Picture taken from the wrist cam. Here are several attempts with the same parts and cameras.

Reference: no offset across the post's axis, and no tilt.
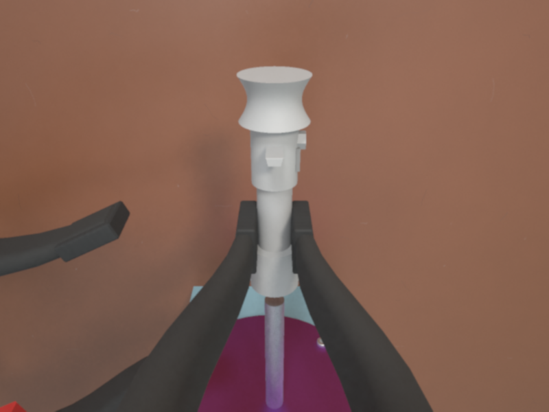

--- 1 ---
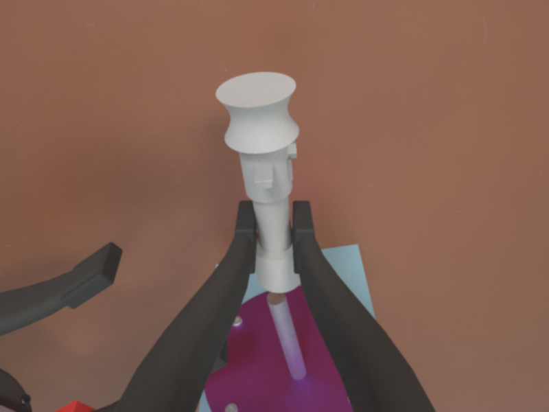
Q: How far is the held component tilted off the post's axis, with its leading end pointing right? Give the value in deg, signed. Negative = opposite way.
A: -5
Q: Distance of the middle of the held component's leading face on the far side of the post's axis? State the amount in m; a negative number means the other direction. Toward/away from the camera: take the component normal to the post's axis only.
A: -0.0013
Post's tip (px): (276, 297)
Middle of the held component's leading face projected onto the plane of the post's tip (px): (286, 296)
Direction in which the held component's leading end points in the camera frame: [0.10, 0.76, 0.64]

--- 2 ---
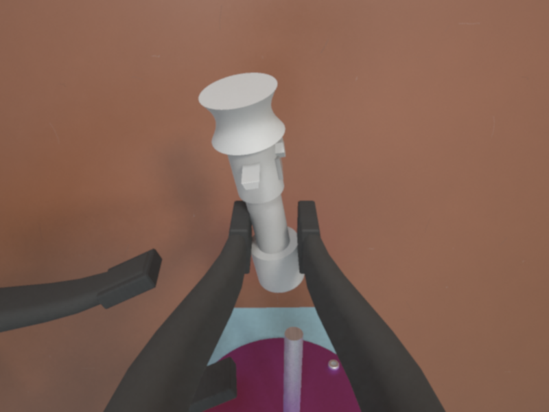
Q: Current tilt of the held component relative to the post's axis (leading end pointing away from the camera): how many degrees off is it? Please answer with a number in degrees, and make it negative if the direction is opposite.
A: 11
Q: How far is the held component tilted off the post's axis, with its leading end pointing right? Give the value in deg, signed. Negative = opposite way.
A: 9
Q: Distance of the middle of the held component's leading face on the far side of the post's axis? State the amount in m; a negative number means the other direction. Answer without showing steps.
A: 0.0023
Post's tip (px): (293, 333)
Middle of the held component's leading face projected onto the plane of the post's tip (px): (280, 328)
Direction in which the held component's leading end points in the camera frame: [0.17, 0.76, 0.63]

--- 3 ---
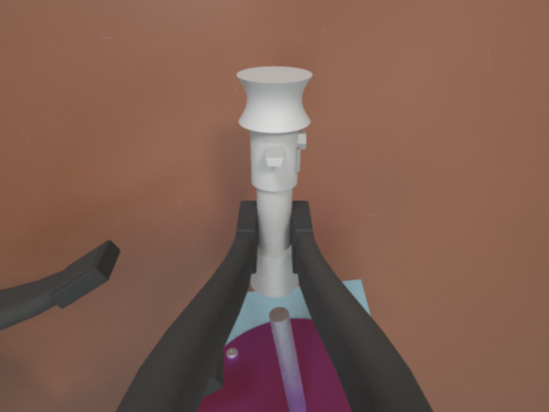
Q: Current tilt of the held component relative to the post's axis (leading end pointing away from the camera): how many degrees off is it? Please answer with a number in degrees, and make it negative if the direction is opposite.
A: -1
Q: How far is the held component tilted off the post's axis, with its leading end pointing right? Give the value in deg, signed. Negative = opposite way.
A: -9
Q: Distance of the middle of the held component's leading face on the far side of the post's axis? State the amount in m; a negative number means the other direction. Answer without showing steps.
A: 0.0044
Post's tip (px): (278, 314)
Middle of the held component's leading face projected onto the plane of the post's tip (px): (279, 305)
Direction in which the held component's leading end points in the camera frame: [0.00, 0.87, 0.49]

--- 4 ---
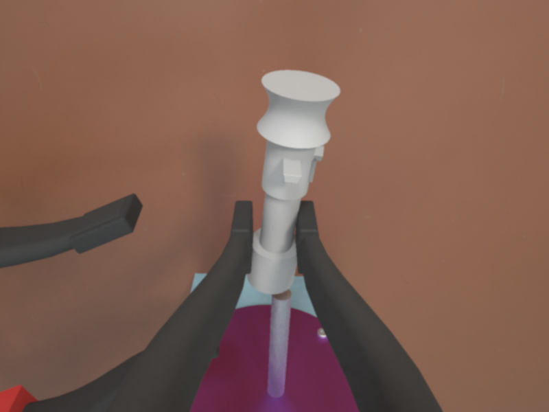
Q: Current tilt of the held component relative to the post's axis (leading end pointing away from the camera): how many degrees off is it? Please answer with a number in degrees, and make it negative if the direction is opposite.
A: 5
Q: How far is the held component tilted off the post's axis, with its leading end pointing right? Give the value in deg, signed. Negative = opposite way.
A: -5
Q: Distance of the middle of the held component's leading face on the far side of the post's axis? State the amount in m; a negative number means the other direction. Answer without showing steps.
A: 0.0005
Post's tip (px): (281, 293)
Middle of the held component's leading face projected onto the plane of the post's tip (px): (269, 291)
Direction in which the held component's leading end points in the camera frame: [-0.12, 0.79, 0.60]

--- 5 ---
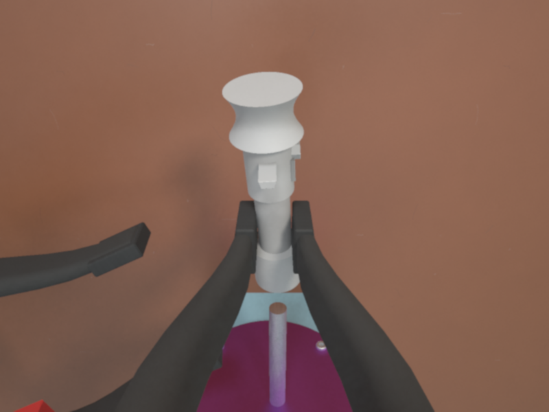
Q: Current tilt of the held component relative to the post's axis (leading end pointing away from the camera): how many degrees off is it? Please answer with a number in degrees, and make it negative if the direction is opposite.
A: 11
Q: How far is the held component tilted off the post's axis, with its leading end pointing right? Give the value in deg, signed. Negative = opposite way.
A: 4
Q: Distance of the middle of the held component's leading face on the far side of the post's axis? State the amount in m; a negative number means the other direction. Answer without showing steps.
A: -0.0081
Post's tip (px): (277, 308)
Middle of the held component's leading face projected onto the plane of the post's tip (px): (278, 322)
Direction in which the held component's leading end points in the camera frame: [0.06, 0.77, 0.64]

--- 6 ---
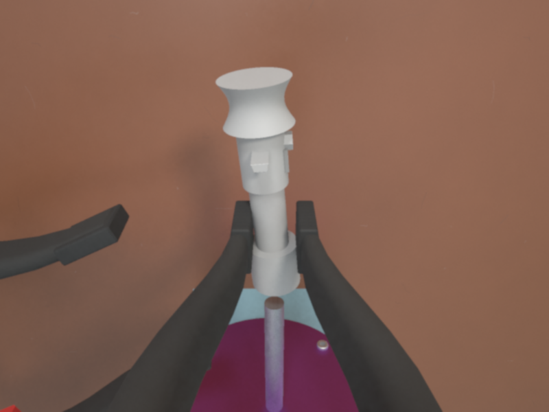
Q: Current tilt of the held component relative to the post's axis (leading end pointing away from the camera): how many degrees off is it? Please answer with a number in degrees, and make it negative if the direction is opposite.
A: 3
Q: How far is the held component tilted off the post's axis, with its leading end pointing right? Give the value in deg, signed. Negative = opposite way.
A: 5
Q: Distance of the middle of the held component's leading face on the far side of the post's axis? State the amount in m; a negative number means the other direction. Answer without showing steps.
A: 0.0021
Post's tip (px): (274, 302)
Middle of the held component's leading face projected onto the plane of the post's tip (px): (276, 298)
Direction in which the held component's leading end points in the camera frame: [0.09, 0.84, 0.53]
